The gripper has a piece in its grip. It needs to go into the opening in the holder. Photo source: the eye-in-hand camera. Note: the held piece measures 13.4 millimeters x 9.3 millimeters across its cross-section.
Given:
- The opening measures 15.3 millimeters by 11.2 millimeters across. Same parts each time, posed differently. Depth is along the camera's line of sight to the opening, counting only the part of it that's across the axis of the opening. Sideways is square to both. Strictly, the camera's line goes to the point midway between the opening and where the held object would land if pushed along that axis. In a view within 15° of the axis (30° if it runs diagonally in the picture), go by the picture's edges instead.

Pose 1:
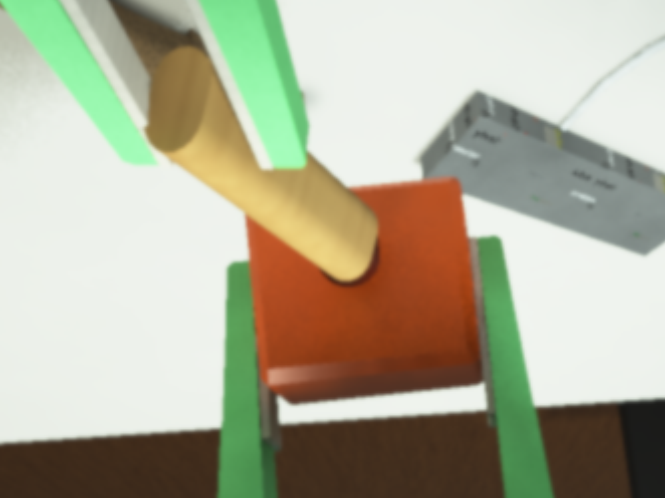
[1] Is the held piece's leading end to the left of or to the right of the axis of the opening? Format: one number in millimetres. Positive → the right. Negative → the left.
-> 1
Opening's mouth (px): (347, 245)
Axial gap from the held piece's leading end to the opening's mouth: 4 mm

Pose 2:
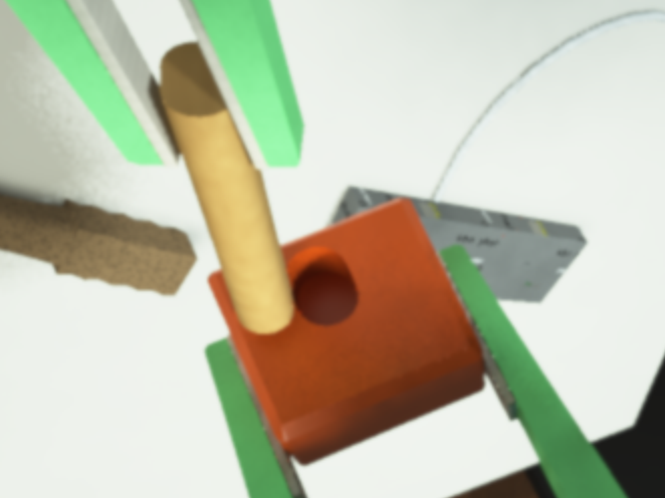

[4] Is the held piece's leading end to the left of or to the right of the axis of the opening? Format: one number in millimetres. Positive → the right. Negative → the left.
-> -10
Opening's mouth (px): (322, 286)
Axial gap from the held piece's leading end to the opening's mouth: 2 mm

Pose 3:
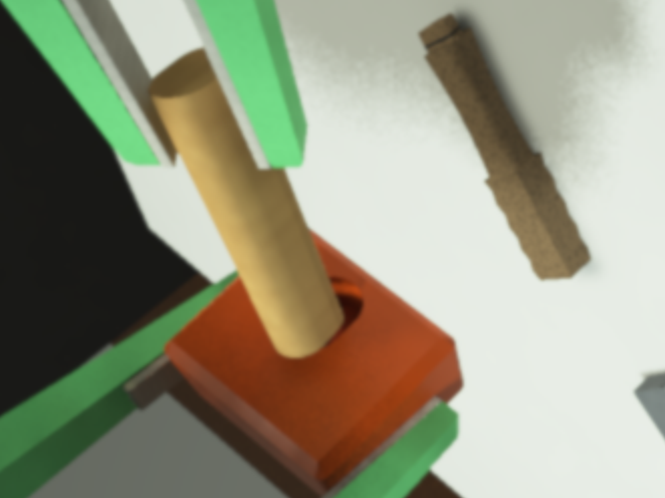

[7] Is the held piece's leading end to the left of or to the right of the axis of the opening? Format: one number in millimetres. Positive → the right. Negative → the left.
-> -3
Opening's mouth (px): (322, 312)
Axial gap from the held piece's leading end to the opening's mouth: 2 mm

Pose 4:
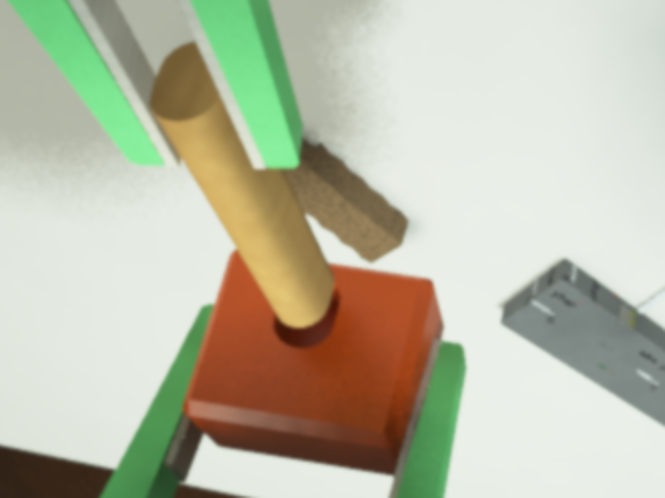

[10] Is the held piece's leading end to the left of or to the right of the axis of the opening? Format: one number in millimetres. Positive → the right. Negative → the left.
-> 1
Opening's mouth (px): (306, 310)
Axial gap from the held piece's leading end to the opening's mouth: 6 mm

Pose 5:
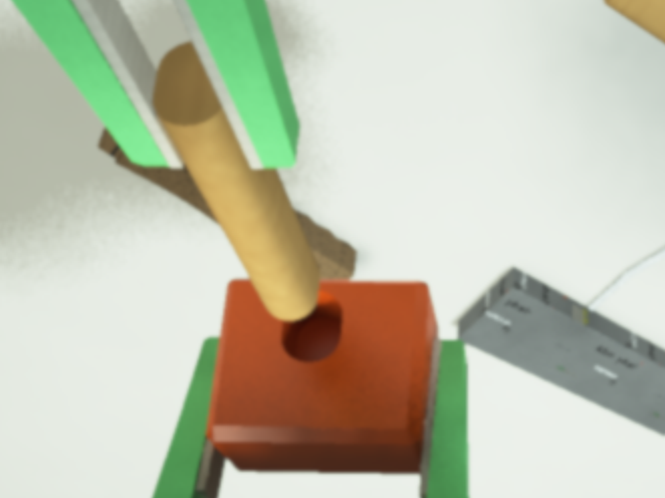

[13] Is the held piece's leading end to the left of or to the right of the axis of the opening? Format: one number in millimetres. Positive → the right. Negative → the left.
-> 0
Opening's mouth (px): (312, 326)
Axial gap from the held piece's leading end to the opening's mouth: 12 mm

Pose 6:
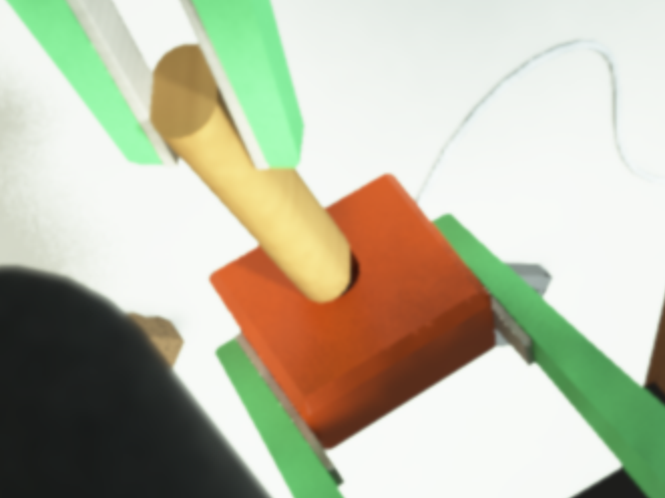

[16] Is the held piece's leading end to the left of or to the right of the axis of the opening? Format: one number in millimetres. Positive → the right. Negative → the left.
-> 0
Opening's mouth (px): (322, 263)
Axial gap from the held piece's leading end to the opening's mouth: 1 mm

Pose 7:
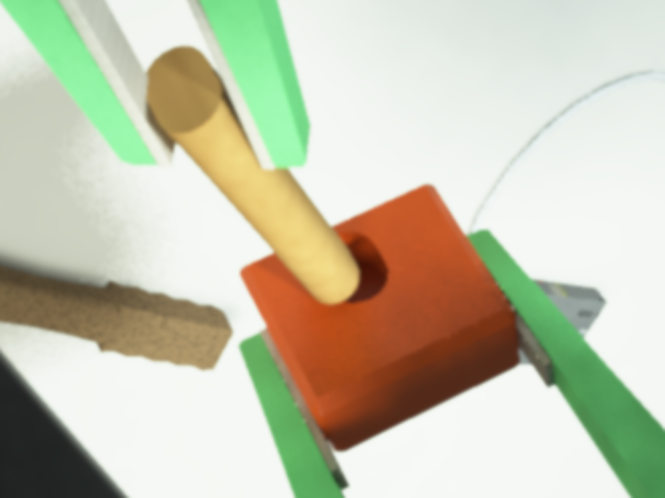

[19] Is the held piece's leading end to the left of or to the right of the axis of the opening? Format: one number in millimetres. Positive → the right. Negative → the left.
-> -4
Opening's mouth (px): (351, 266)
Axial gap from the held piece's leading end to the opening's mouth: 1 mm

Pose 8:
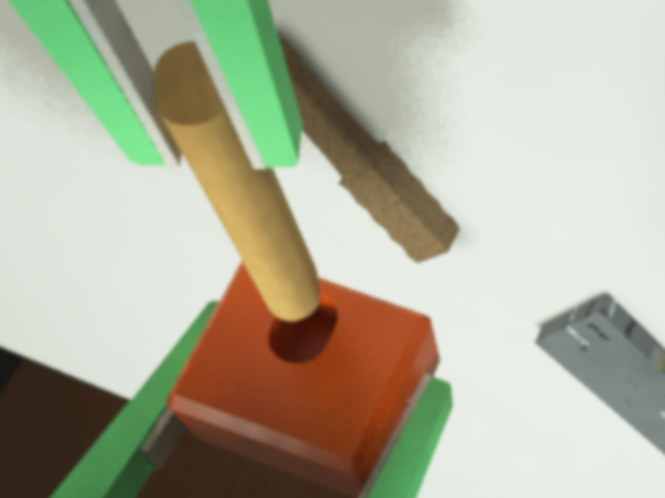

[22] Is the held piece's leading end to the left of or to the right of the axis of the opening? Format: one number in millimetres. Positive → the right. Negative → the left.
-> 2
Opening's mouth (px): (303, 326)
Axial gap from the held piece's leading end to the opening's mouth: 10 mm
